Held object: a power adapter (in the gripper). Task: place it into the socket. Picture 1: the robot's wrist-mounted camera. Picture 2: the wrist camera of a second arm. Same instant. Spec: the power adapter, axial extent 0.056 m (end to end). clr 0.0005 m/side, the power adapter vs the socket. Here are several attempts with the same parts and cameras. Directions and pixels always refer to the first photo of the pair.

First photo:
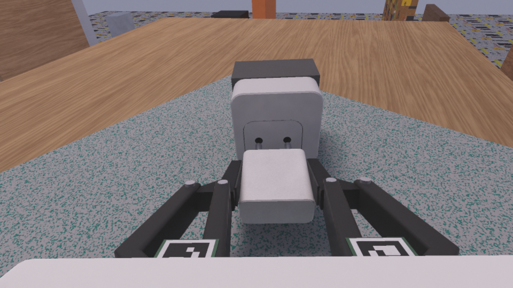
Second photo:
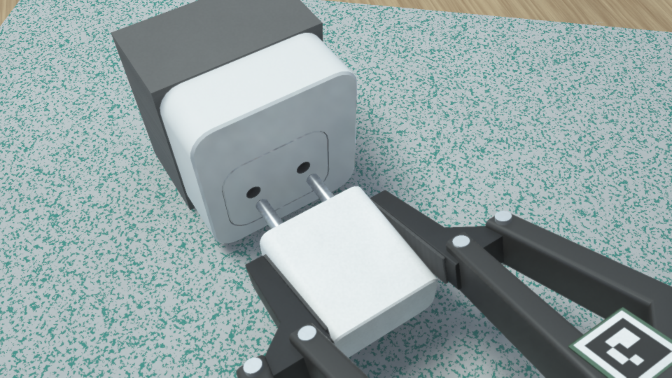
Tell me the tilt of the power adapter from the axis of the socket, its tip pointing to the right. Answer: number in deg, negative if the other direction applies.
0.0
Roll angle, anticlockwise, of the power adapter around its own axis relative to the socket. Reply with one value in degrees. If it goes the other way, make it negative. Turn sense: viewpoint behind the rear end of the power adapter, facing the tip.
0.0
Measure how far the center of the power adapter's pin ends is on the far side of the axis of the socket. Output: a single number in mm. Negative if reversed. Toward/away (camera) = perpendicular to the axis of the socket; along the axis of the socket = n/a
0.0
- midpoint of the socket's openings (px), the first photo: (273, 140)
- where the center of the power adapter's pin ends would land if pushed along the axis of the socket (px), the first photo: (273, 140)

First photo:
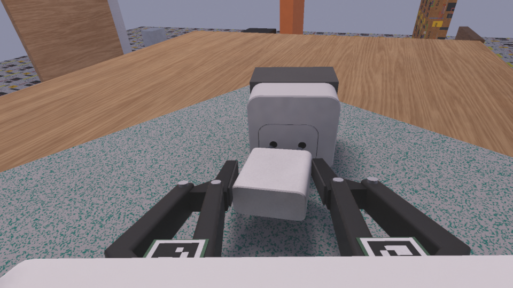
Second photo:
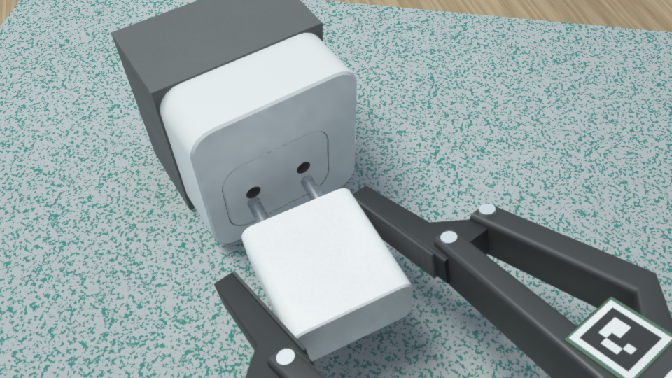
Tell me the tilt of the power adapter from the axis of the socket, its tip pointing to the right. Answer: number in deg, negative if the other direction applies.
+7.4
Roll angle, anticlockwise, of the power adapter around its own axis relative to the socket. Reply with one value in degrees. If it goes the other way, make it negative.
+2.4
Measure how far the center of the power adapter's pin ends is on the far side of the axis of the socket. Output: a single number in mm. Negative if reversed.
+1.2
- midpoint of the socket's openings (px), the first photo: (287, 145)
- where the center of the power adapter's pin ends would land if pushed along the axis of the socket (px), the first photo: (285, 146)

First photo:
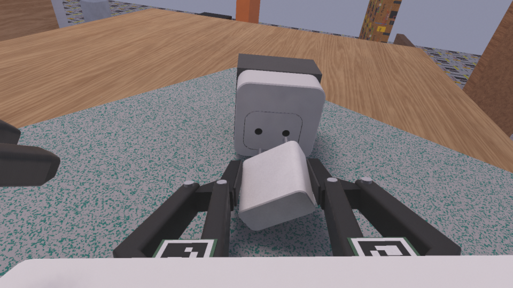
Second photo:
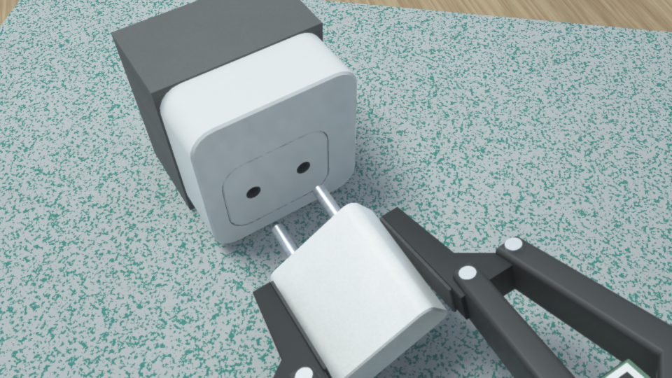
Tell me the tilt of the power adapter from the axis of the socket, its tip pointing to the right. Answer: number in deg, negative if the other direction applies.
+2.5
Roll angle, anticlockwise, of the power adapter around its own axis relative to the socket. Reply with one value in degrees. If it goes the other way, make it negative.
+34.7
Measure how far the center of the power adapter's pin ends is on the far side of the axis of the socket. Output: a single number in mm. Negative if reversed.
+2.2
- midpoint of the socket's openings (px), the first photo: (272, 132)
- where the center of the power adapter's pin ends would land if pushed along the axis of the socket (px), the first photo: (271, 135)

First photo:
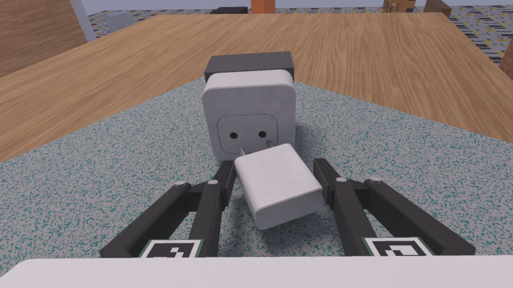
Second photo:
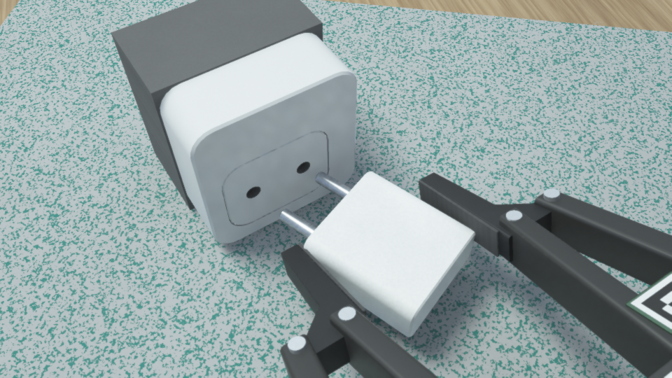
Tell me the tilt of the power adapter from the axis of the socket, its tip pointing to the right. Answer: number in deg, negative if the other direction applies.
-20.0
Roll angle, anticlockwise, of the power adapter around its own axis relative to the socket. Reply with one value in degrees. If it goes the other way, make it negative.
+1.5
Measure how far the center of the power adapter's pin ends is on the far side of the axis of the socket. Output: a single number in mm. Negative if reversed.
+4.3
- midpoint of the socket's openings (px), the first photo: (248, 135)
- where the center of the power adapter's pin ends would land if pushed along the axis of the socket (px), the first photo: (255, 140)

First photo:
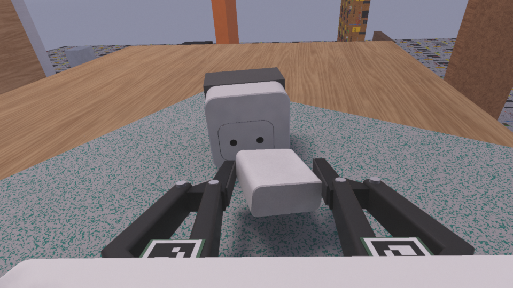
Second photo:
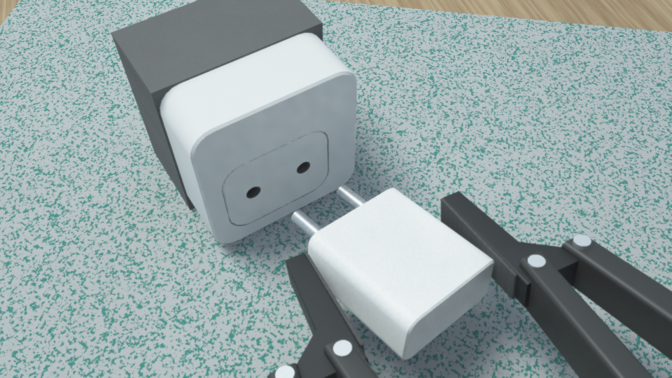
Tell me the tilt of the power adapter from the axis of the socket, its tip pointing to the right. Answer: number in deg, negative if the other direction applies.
-9.9
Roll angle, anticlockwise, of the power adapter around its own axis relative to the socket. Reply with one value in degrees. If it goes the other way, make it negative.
-9.3
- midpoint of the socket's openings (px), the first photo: (246, 141)
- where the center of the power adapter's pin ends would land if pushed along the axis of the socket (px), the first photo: (255, 140)

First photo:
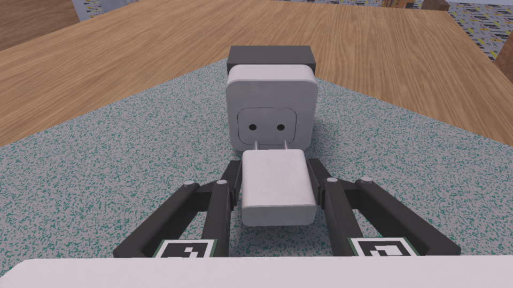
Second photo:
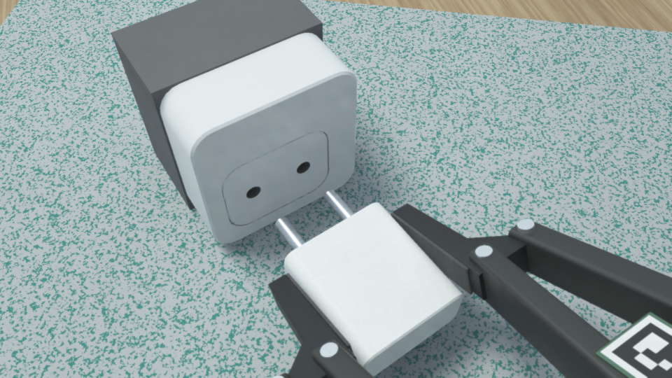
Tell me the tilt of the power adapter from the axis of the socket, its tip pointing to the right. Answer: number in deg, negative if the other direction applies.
-2.8
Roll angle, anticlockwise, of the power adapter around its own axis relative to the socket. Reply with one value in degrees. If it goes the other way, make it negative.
-0.8
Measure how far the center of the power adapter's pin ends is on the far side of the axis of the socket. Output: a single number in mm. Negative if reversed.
+3.8
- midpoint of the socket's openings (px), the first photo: (266, 127)
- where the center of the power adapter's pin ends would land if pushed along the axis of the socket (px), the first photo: (270, 131)
